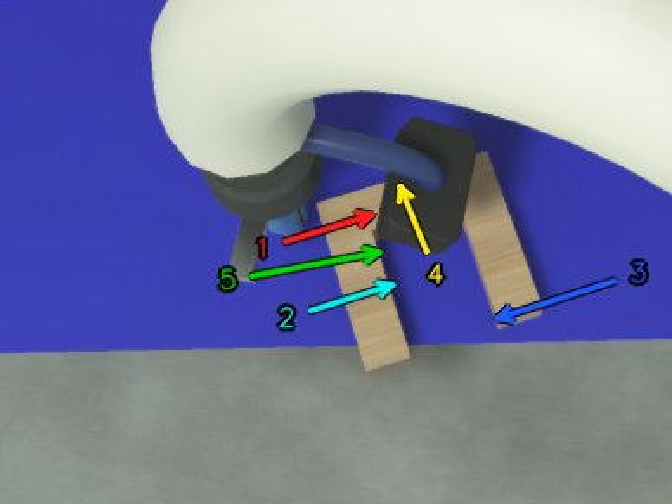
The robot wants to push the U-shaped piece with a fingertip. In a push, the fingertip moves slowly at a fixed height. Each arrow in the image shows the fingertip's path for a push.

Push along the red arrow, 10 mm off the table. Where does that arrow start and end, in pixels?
From (284, 241) to (371, 214)

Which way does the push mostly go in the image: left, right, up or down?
right

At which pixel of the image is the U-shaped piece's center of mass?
(424, 247)

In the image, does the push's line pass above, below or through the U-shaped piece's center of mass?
Above it

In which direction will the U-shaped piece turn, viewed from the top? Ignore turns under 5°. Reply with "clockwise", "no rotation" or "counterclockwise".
clockwise
